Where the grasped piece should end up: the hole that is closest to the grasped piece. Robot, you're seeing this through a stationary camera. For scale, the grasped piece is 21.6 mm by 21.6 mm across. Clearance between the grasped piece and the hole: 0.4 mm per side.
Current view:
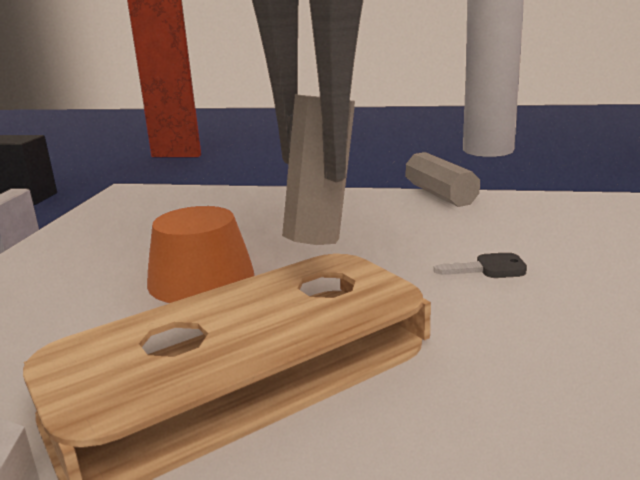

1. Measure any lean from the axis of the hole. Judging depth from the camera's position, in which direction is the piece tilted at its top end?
Away from the camera's position
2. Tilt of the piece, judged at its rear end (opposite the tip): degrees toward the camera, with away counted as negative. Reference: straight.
-8°
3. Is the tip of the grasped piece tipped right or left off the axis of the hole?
Left
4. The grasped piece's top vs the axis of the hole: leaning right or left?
Right
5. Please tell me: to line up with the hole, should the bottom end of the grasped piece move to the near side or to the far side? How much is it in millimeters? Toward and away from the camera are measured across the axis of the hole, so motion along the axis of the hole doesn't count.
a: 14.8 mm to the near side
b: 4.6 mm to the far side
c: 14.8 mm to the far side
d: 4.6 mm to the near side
d
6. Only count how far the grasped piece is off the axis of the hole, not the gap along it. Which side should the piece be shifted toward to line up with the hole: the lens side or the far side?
the lens side
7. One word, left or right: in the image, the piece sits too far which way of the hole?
left
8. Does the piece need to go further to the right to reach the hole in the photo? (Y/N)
Y
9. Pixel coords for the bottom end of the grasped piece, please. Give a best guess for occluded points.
[310, 237]
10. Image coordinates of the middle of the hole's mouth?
[326, 284]
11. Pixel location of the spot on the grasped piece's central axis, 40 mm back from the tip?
[321, 136]
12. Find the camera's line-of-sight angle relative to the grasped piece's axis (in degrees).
76°
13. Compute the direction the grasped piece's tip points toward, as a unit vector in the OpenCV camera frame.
[-0.10, 0.96, 0.24]
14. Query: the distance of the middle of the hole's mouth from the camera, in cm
25.2 cm
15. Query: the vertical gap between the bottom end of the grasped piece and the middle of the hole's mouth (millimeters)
19.0 mm
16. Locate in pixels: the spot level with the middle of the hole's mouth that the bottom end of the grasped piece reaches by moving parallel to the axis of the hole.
[313, 280]
